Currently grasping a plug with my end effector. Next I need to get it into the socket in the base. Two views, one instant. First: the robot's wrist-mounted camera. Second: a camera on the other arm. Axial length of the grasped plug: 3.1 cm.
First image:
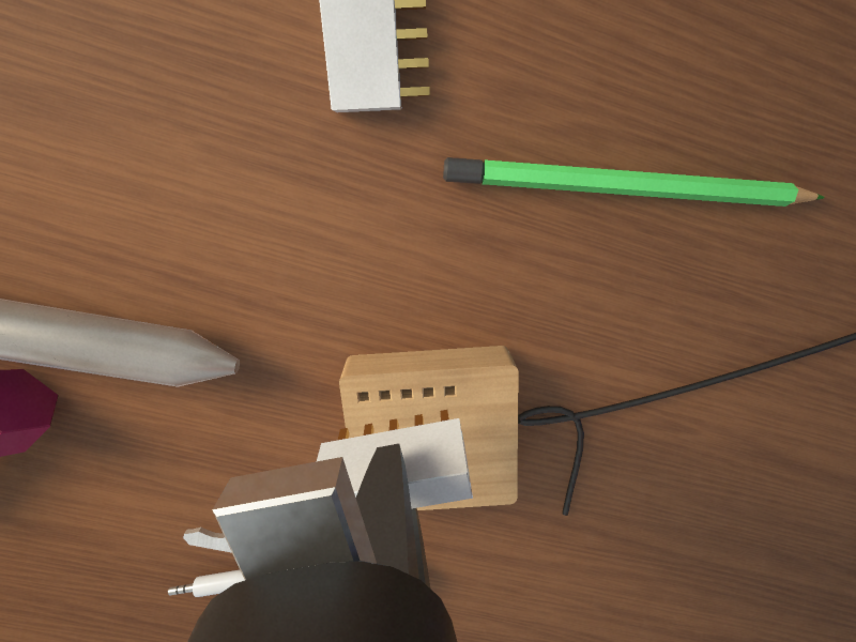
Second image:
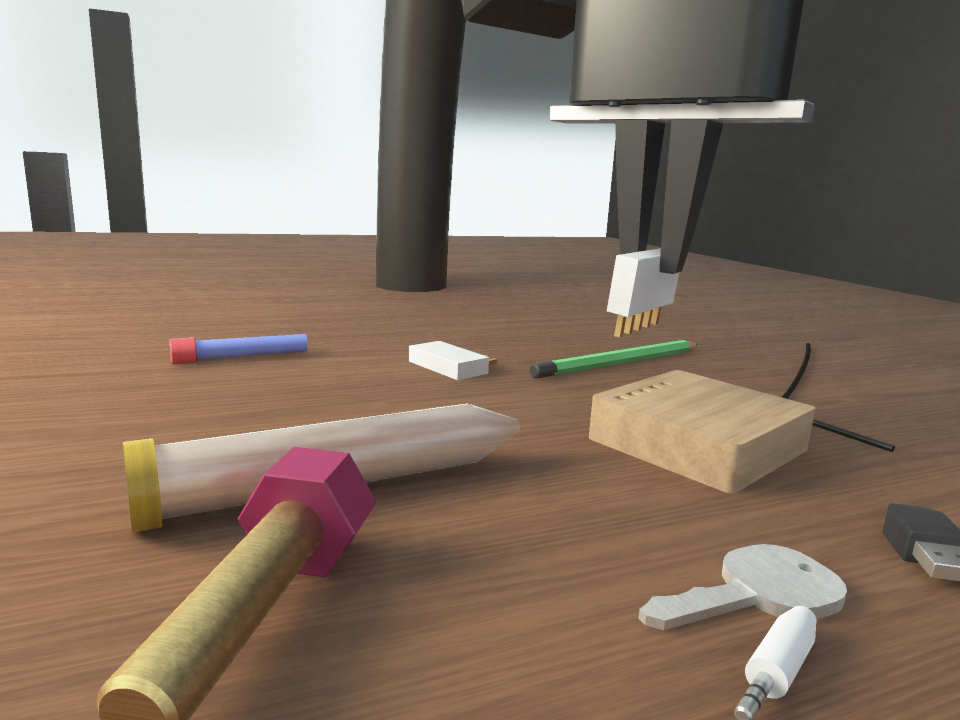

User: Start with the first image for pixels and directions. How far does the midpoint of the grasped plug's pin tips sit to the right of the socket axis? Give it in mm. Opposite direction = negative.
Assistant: -4
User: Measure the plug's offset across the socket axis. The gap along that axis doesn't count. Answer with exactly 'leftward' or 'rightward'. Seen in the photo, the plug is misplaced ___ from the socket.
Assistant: leftward
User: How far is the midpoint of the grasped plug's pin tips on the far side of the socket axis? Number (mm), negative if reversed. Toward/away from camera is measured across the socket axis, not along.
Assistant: -4
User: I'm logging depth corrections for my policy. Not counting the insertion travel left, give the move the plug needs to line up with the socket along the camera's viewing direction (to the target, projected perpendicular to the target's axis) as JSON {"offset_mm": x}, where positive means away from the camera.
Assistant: {"offset_mm": 4}
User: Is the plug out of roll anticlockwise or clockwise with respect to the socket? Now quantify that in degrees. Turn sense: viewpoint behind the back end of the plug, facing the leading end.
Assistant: Anticlockwise, 8°
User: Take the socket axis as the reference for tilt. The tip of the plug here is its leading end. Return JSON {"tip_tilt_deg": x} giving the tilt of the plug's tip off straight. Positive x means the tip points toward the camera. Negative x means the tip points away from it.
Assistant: {"tip_tilt_deg": 5}
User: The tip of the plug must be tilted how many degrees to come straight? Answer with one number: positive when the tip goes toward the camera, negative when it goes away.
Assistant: -5°
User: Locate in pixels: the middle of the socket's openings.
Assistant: (406, 394)
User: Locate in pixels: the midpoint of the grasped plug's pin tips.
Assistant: (394, 422)
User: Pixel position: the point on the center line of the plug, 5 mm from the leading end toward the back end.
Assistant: (393, 432)
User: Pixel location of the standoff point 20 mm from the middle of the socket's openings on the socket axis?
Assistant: (405, 424)
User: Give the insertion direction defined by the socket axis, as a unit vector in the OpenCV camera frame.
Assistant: [-0.03, -0.34, 0.94]
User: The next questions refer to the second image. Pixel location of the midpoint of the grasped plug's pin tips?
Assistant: (636, 329)
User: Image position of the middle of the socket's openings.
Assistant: (643, 390)
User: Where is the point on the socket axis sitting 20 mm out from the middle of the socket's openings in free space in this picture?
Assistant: (649, 343)
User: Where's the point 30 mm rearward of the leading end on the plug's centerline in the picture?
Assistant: (651, 256)
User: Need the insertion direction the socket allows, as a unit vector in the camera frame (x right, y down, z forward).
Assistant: [-0.05, 0.96, 0.27]
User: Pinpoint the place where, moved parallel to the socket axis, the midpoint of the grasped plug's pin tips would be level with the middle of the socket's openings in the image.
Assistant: (630, 389)
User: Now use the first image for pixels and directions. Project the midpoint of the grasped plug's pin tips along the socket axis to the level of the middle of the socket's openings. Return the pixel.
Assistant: (397, 384)
